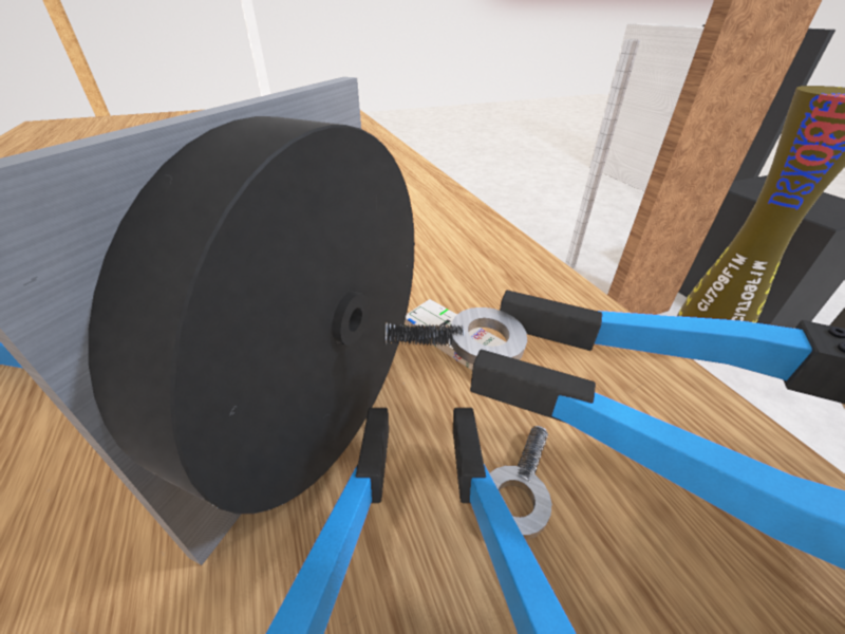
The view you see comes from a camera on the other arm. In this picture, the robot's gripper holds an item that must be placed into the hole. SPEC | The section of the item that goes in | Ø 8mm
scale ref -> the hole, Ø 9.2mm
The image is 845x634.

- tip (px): (385, 333)
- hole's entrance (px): (355, 319)
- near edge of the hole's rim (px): (350, 318)
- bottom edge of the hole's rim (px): (351, 332)
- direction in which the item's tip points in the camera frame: [-1.00, -0.03, -0.07]
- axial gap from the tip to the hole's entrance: 1.2 cm
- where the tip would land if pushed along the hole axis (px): (355, 325)
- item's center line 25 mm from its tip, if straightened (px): (452, 353)
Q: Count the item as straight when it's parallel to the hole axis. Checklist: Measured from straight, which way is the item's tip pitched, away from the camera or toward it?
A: The tip is pitched 21° toward the camera.
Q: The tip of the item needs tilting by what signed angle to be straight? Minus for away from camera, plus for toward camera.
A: -21°
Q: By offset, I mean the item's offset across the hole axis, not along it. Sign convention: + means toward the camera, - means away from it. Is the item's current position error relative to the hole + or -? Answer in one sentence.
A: The error is -.
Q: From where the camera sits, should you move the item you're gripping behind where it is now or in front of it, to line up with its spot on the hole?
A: In front
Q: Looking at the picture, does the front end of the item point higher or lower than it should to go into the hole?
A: lower
